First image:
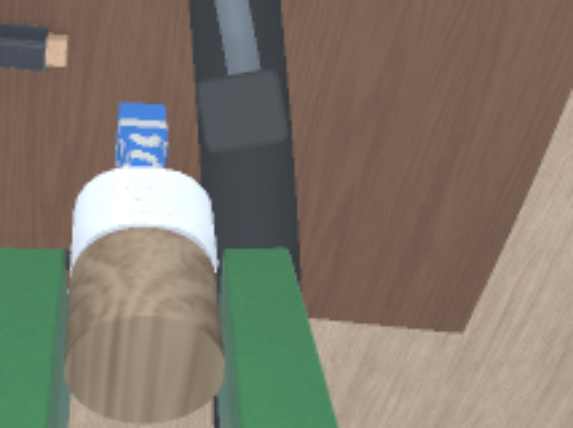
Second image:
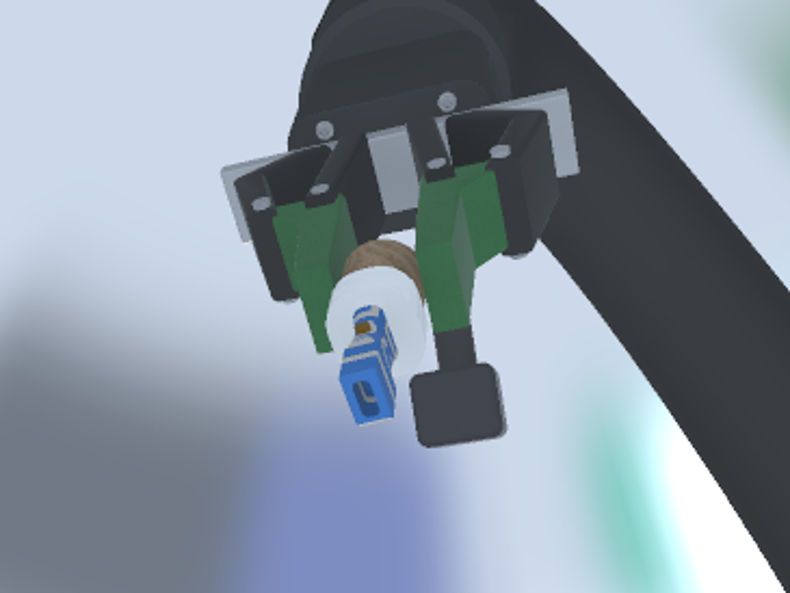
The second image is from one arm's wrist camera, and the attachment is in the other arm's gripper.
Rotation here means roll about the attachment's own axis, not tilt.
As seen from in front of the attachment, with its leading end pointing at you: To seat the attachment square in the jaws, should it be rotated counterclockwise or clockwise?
Clockwise

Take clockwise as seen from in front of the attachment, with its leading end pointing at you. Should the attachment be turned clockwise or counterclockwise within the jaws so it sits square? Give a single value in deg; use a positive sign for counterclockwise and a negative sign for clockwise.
-5

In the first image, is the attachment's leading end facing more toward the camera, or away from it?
Away

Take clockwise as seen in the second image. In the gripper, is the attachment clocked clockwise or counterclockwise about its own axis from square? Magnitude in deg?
5 degrees counterclockwise
